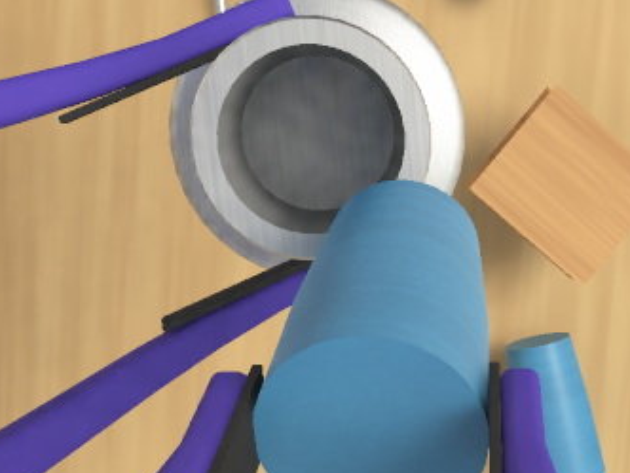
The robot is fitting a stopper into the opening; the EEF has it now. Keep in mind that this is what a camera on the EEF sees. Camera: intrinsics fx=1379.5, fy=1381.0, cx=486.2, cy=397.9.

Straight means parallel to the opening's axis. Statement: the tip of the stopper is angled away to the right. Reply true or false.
true

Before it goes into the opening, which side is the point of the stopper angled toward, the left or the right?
It's angled toward the right.

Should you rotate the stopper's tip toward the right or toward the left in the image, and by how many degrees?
Toward the left, 7°

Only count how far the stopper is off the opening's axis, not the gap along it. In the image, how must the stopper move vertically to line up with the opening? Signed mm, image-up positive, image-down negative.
+13.1 mm

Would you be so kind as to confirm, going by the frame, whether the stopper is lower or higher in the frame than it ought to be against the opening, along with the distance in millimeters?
Lower, 13.1 mm

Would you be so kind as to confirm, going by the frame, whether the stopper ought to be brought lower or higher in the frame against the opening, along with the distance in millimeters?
Higher, 13.1 mm

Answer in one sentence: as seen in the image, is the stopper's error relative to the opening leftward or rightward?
Its error is rightward.

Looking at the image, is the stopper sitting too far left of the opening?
No

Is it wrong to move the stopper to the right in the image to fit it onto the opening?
Yes

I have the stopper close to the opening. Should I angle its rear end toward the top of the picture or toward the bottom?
Top

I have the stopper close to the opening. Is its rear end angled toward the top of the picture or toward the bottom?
Bottom
